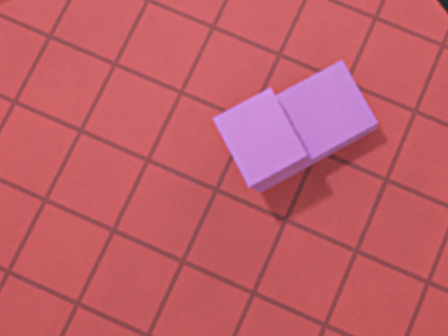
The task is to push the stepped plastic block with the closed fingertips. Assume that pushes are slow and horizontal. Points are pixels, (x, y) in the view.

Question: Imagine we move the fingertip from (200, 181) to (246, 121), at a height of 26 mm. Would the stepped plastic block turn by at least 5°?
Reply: Yes
